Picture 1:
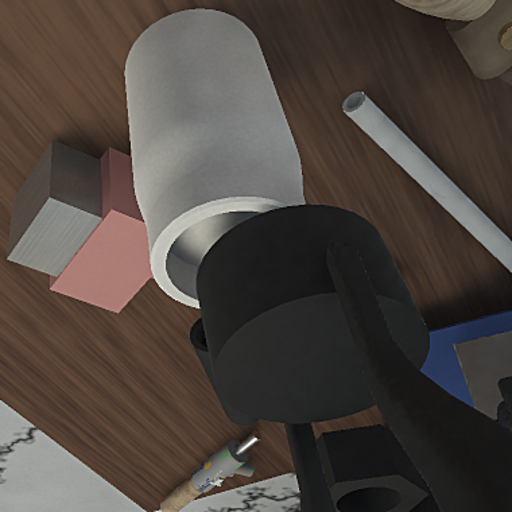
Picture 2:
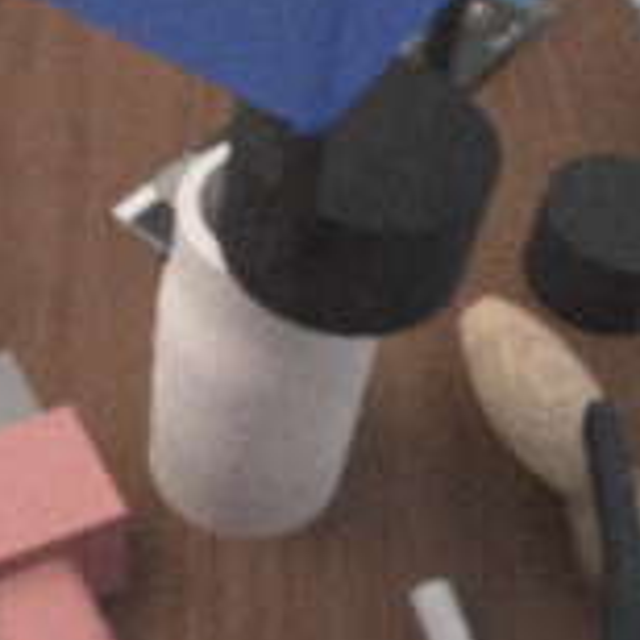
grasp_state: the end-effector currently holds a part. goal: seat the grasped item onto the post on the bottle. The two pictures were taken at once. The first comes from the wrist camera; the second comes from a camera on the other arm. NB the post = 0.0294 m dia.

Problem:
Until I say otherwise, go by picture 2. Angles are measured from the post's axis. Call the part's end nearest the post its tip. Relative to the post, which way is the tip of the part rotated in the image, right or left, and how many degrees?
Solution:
Left, 2 degrees
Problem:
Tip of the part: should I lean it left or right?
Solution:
Right.
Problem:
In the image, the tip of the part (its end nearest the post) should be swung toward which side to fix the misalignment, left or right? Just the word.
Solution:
right
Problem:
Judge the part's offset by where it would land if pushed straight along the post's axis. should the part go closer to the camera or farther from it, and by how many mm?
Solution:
farther from the camera, 6.2 mm
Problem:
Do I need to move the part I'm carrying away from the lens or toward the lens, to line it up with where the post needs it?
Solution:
I need to move it away from the lens.
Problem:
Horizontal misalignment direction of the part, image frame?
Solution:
right
